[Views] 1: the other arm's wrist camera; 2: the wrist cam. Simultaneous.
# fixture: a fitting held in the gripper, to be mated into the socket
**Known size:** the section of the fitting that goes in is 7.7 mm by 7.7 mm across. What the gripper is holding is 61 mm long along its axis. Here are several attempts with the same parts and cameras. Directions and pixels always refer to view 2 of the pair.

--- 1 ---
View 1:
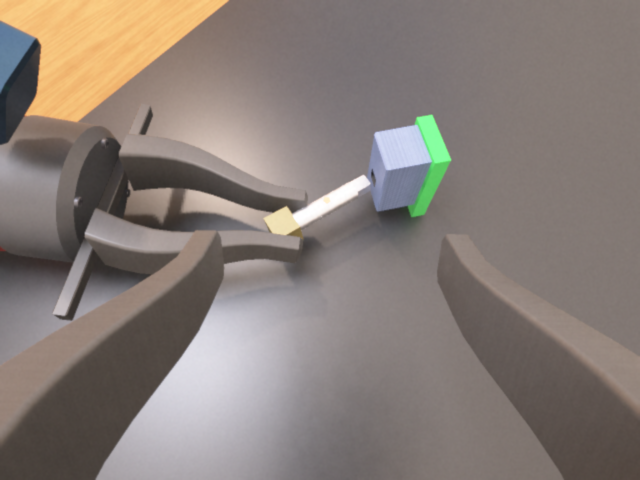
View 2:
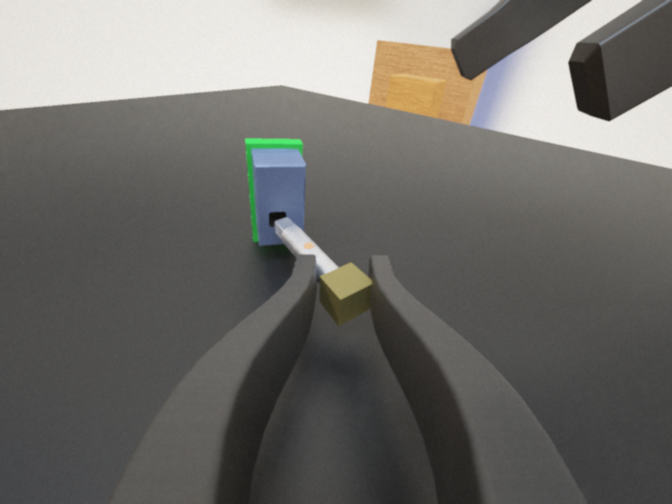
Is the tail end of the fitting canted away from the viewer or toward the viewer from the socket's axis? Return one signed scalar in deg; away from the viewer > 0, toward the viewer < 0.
+5
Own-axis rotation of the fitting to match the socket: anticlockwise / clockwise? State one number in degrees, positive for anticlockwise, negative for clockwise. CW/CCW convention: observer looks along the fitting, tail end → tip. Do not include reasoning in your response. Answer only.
-5
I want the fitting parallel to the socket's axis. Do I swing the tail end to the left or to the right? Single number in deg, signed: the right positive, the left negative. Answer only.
-19
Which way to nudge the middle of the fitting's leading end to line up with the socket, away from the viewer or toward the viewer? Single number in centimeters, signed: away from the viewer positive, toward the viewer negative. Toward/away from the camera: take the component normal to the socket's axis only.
-0.15
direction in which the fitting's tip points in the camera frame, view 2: [-0.57, -0.54, 0.62]

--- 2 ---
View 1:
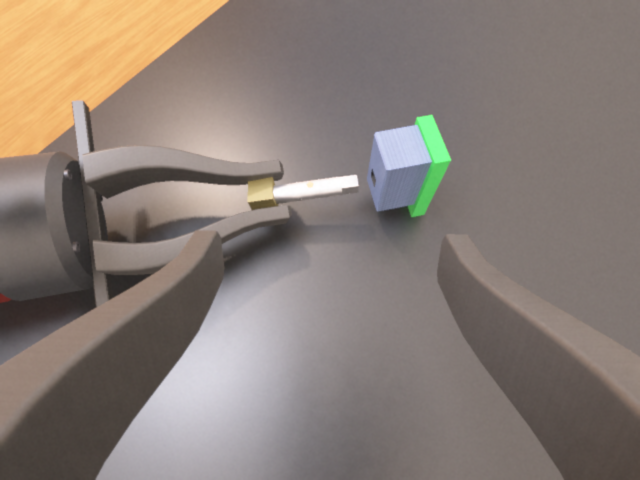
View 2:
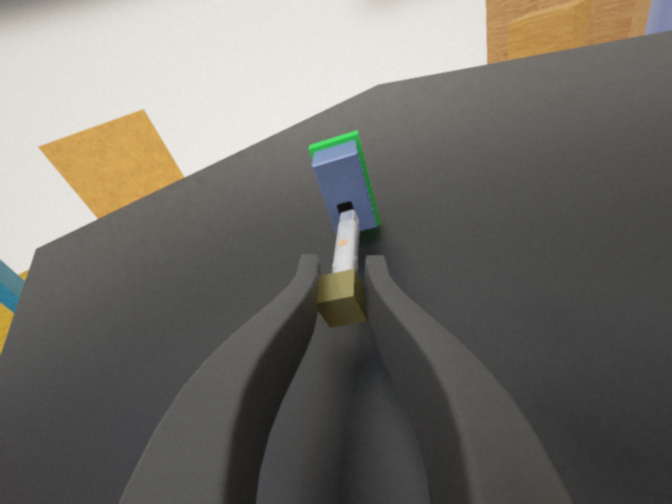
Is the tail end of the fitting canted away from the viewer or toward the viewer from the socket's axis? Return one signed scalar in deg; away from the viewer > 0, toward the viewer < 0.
+7
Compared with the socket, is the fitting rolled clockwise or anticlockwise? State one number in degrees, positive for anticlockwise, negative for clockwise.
+5
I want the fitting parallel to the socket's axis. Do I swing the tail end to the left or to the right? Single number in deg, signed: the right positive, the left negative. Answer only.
+5
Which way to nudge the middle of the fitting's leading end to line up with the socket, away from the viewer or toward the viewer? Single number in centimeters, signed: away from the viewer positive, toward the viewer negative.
+0.04
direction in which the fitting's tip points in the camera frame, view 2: [0.09, -0.66, 0.75]

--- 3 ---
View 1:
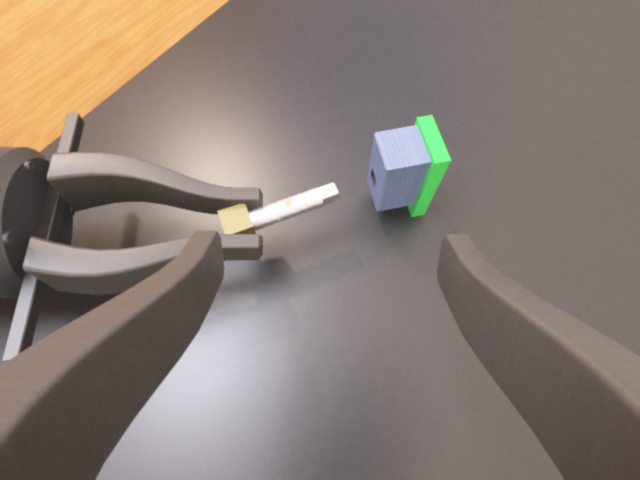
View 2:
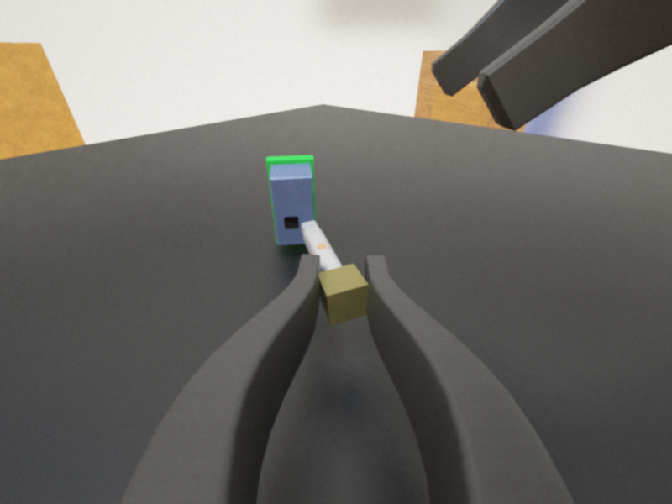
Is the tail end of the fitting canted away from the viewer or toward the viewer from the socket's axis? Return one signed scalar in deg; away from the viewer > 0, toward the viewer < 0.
0
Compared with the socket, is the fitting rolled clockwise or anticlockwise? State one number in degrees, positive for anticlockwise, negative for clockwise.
+4
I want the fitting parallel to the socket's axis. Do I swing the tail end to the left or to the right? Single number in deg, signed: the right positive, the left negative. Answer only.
-10
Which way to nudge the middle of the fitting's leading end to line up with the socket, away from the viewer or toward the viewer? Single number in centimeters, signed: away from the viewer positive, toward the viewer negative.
+0.92
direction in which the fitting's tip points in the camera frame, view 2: [-0.31, -0.53, 0.79]

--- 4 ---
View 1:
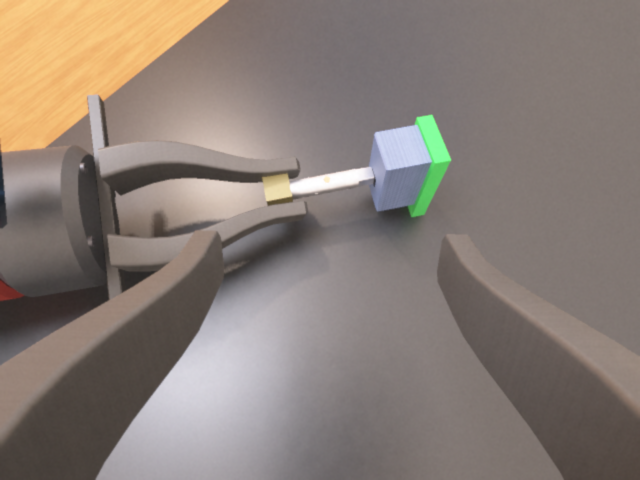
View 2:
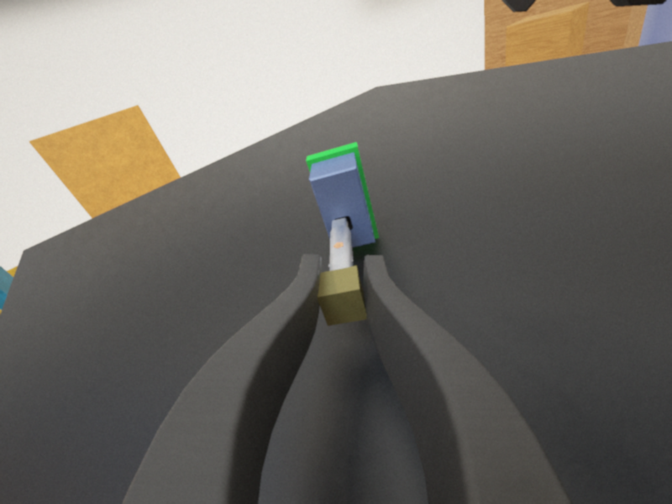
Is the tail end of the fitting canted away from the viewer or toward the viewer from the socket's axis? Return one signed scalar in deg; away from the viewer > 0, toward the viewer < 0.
0
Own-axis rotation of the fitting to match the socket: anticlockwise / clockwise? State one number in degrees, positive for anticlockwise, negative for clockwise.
+2
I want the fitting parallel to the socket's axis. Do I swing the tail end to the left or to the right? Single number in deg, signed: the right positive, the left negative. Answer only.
0
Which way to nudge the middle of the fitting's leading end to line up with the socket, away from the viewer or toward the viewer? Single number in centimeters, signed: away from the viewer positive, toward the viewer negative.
-0.03
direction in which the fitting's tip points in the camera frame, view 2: [0.00, -0.56, 0.83]

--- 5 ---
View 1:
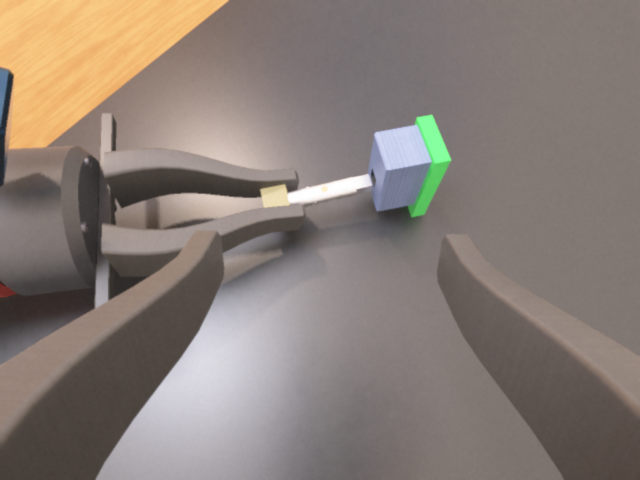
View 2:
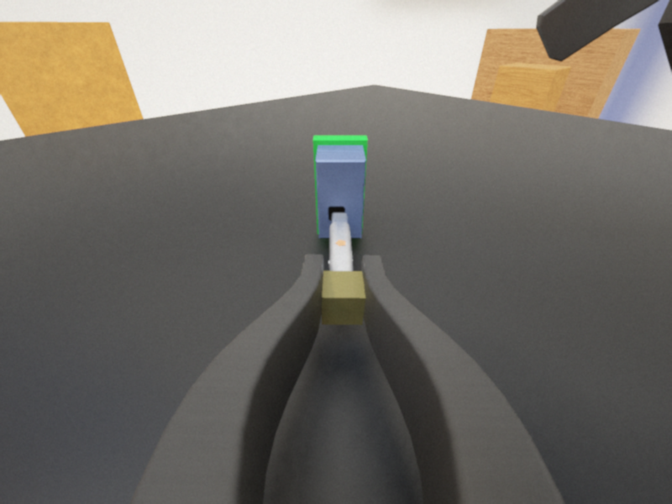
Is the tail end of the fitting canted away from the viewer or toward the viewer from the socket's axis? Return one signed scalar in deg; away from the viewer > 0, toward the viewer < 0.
+3
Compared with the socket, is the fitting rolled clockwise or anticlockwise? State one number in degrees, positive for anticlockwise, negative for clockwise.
-2
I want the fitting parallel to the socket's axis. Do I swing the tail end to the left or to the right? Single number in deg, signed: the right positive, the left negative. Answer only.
-1
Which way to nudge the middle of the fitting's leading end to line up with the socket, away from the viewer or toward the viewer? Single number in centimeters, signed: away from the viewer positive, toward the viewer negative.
-0.20
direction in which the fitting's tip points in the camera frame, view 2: [-0.01, -0.64, 0.77]

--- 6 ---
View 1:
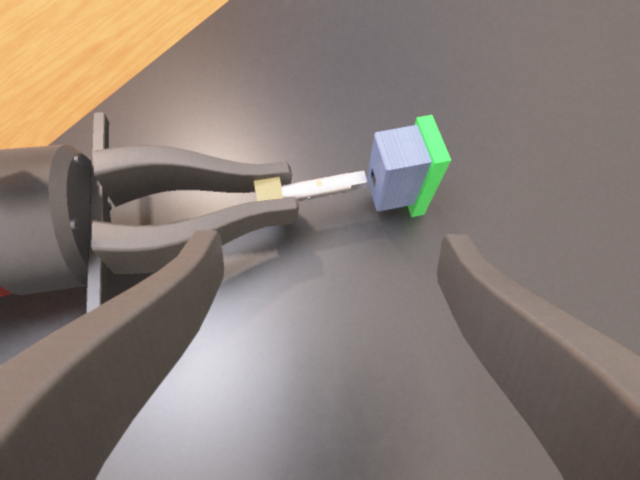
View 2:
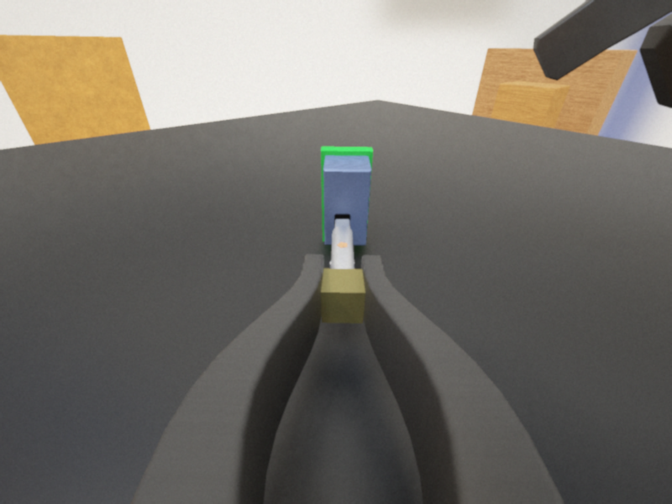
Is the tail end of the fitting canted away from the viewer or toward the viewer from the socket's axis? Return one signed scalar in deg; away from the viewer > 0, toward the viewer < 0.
0
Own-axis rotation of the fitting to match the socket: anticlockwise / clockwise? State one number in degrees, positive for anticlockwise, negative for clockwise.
0
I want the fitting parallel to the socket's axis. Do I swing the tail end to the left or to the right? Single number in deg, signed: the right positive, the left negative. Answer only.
0
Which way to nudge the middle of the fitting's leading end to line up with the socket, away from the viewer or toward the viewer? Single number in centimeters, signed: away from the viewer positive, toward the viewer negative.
0.00
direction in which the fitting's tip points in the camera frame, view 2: [0.02, -0.56, 0.83]
